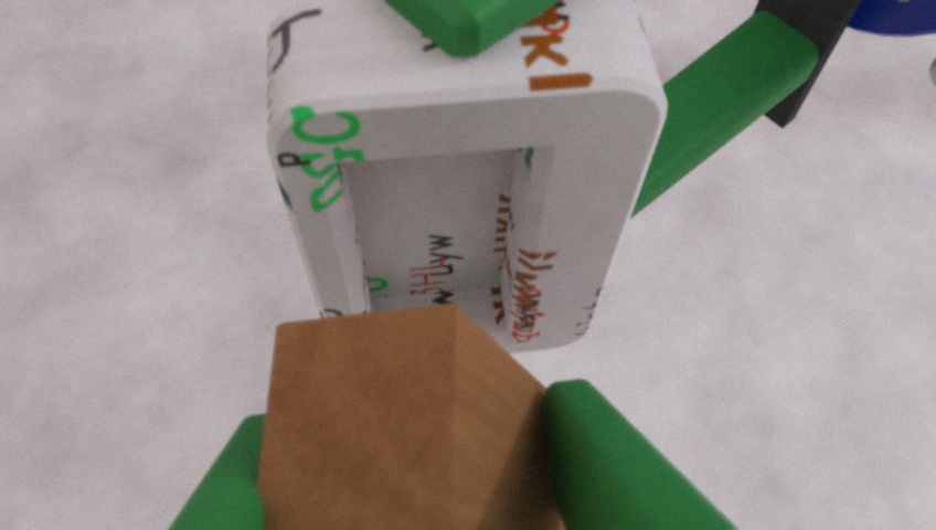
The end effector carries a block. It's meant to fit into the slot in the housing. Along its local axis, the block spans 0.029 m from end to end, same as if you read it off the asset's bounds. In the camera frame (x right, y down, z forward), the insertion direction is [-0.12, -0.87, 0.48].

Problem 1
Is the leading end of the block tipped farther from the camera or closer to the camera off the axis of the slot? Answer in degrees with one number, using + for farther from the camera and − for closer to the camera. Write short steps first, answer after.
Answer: If it were straight, the block would be seen about 69° from end-on
It's seen about 74° from end-on
Its back end leans 74 - 69 = 5° farther from the camera, so its leading end points closer to the camera
=> -5
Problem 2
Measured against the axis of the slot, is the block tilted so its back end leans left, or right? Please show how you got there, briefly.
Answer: Leading end at (453, 375)
10 mm back along its center line: (451, 455)
If it were straight, that would be at (462, 452)
The difference has a component of 11.5 px left
At about 8.23 px/mm, that's 11.5 / 8.23 = 1.4 mm
Its back end leans asin(1.4 / 10) = 8° that way, so its leading end points right
=> Left
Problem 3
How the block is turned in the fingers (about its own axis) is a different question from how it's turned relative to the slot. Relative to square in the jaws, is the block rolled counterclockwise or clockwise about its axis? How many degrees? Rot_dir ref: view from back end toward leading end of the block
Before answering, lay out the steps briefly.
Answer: Across its leading end, its midline runs from (385, 381) to (526, 369)
Square in the fingers, that would run from (378, 373) to (529, 377)
So it's rolled about 23° counterclockwise
=> 23 degrees counterclockwise
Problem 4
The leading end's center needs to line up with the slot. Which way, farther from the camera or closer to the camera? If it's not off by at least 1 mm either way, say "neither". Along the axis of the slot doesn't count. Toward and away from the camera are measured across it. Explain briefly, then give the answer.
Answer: Leading end at (453, 375), slot at (440, 273)
Gap along the axis ≈ 18.7 mm
Pushed straight in, it lands at (439, 248)
Its miss has a component of 24.6 px closer to the camera
Scale that way ≈ 3.47 px/mm
Offset = 24.6 / 3.47 = 7.1 mm
=> Farther
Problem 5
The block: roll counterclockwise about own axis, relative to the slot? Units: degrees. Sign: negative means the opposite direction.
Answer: 22
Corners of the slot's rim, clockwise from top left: (336, 173), (537, 156), (508, 340), (373, 353)
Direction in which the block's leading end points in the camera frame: [0.02, -0.92, 0.40]
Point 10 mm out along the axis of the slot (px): (447, 335)
